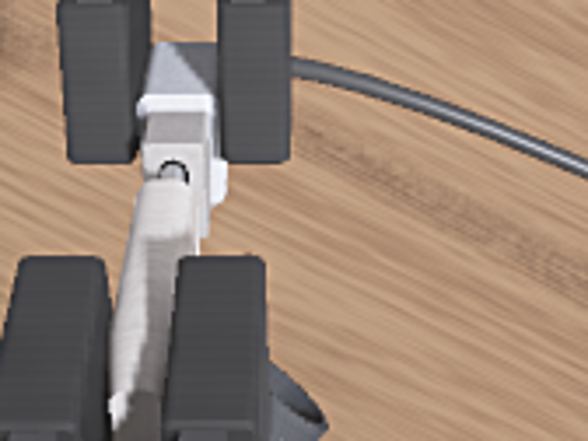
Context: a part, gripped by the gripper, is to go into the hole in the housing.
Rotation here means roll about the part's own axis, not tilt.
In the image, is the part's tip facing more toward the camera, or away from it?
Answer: away
